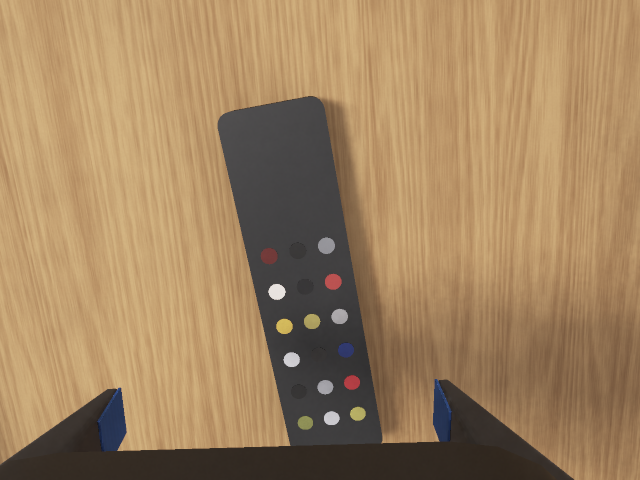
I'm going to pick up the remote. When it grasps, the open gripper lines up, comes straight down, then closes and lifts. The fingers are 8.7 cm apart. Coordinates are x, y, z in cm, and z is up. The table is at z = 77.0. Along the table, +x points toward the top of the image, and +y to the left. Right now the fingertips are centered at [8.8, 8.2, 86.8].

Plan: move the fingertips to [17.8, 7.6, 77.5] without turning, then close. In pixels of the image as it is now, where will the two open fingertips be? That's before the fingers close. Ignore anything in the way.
[192, 80] and [409, 76]

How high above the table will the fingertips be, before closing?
0.5 cm

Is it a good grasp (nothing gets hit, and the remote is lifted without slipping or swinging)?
No

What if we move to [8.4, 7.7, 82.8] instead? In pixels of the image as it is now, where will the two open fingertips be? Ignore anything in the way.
[177, 356] and [423, 350]

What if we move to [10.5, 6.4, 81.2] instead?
[216, 283] and [450, 277]
